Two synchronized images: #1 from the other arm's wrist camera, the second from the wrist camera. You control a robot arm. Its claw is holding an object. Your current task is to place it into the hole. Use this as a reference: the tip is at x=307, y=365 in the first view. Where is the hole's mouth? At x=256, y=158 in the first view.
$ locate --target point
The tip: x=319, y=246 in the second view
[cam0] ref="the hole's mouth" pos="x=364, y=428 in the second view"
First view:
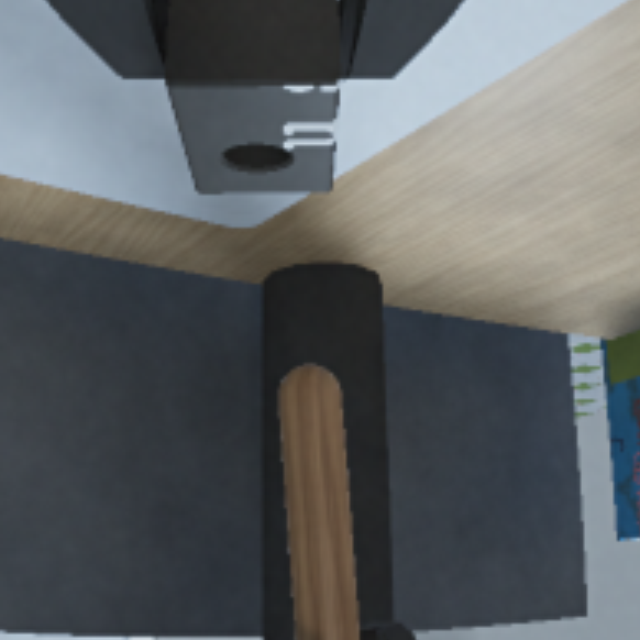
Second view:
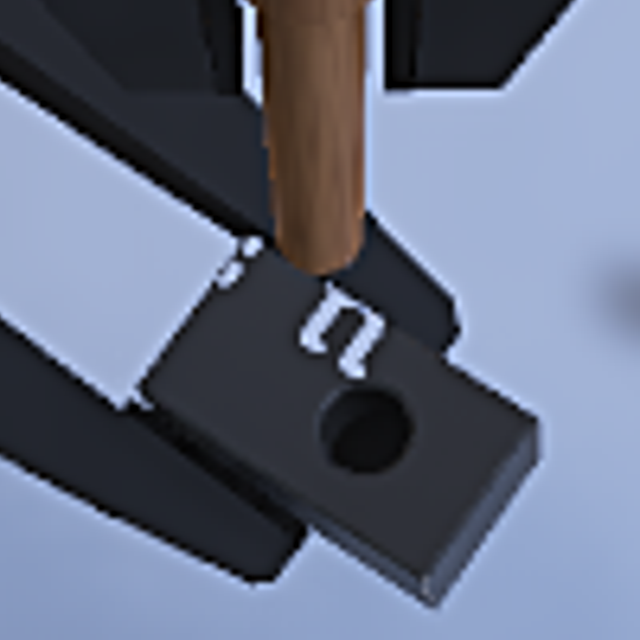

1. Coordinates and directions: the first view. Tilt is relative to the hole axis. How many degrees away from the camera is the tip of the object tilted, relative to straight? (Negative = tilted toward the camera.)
-4.3°

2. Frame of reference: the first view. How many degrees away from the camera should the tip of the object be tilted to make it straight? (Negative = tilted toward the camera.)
4.3°

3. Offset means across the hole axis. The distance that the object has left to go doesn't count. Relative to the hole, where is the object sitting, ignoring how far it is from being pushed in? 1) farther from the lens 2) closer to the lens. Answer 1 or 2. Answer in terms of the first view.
2

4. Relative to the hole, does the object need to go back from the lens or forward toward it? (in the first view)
Back from the lens, 5.5 mm.

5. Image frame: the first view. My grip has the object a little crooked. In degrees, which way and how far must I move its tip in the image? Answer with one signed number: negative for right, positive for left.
-4.0°

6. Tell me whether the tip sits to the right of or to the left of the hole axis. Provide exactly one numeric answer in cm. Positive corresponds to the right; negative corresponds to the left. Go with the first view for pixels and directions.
0.57
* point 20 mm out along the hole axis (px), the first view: x=255, y=320
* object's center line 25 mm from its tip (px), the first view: x=324, y=596
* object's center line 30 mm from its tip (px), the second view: x=313, y=77
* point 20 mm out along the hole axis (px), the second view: x=341, y=364
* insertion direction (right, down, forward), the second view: [0.08, 0.34, 0.94]
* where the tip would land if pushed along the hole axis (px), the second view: x=352, y=345
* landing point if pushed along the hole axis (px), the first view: x=304, y=140
